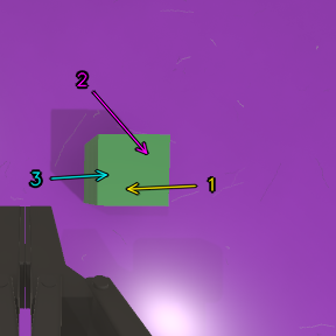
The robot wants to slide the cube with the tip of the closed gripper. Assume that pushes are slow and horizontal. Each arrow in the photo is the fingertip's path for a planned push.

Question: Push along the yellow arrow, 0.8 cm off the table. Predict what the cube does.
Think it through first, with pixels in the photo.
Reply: The push goes from (195, 185) to (128, 189).
In the photo, it goes mostly left.
The center of mass is at (122, 172). Projected to the push's height, it's at (116, 173).
The push's line passes below the center of mass.
Pushing left, below the center of mass, turns it clockwise.
Answer: It slides, and turns clockwise by about 25° (seen from above).
